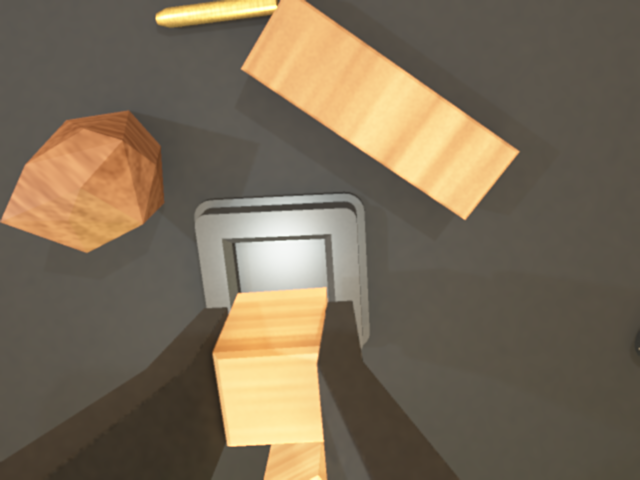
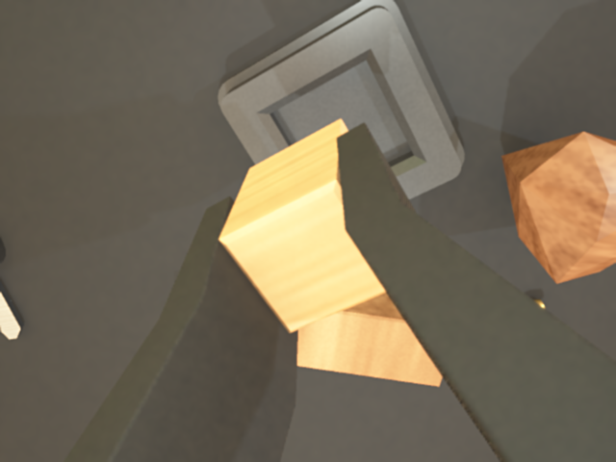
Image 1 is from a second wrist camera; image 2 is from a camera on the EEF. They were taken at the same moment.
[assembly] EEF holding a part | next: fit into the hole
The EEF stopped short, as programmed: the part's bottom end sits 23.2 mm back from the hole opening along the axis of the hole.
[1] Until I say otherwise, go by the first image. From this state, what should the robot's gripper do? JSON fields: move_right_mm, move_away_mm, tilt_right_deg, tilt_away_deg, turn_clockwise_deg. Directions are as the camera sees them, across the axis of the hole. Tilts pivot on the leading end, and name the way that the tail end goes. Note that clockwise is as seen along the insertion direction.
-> {"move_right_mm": -4.1, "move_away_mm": 1.3, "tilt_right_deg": -1, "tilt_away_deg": 2, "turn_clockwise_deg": 1}

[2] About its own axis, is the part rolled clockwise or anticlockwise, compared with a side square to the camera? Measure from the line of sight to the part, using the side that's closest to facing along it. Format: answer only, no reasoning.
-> anticlockwise
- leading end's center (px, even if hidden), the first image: [286, 328]
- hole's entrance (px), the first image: [280, 287]
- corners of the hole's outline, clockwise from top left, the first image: [230, 245], [323, 241], [329, 327], [240, 329]
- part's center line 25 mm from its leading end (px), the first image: [275, 390]
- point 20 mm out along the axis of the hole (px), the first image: [269, 322]
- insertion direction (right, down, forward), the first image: [0.07, -0.32, 0.94]
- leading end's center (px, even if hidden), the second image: [321, 185]
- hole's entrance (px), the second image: [342, 137]
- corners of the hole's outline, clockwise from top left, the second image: [268, 116], [366, 61], [415, 158], [321, 204]
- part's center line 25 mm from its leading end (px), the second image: [311, 254]
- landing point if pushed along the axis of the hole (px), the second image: [325, 146]
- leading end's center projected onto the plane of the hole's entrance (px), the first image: [297, 286]

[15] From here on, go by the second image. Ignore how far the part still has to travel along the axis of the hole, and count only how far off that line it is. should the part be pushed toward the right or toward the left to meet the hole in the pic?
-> toward the right
